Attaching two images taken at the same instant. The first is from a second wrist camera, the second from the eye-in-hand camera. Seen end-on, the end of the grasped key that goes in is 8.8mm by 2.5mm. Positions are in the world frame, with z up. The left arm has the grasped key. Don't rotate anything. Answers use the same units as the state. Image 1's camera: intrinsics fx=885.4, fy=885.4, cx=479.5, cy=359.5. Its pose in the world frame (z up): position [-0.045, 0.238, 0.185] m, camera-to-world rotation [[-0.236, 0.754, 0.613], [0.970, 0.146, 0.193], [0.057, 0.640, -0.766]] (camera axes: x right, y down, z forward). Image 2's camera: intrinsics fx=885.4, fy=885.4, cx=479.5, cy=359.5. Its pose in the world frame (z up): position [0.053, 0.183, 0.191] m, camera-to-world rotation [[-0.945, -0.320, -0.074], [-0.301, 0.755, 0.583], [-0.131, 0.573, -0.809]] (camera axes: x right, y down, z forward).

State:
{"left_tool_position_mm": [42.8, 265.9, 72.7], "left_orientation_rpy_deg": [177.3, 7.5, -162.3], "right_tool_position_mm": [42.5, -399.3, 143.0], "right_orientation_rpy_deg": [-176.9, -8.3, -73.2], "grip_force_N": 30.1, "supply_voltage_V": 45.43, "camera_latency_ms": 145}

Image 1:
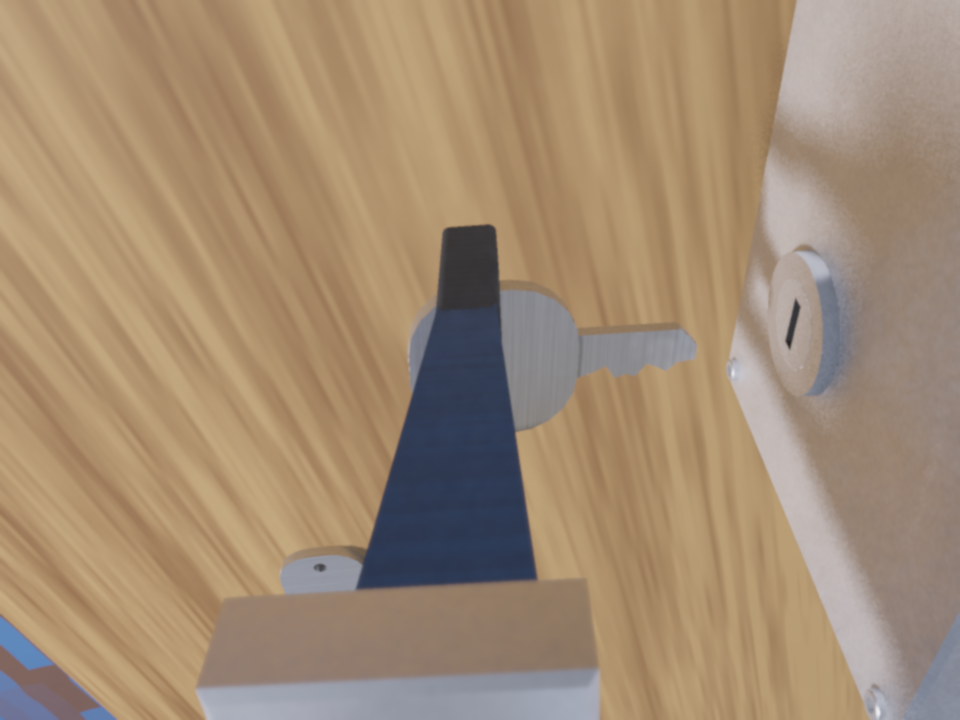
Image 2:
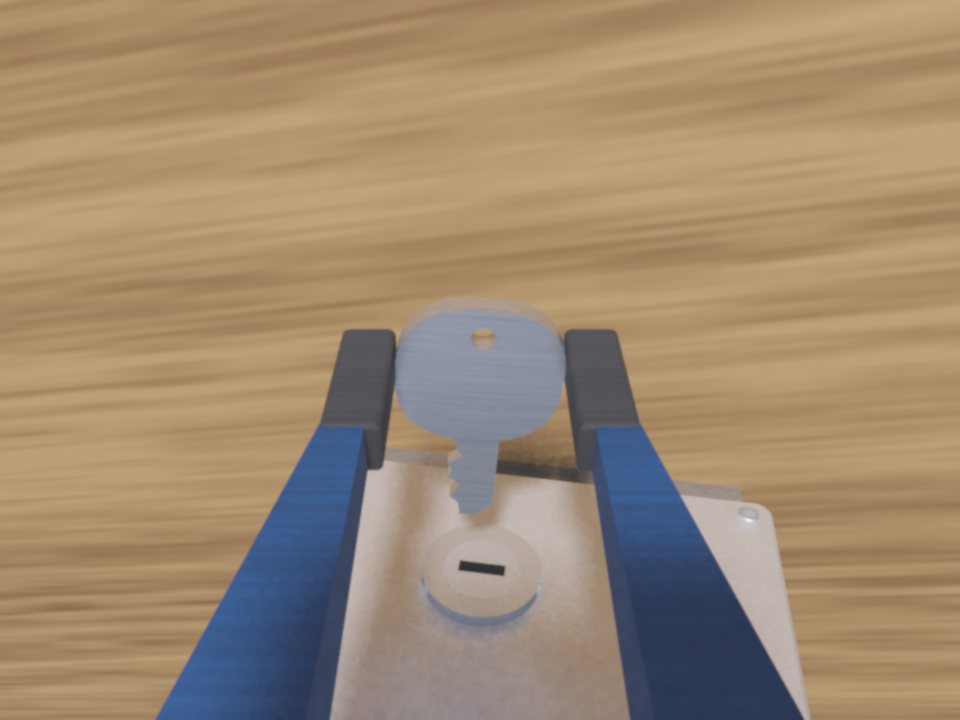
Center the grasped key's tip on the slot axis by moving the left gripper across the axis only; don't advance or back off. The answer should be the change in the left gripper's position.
[-3.2, -0.9, -0.3]
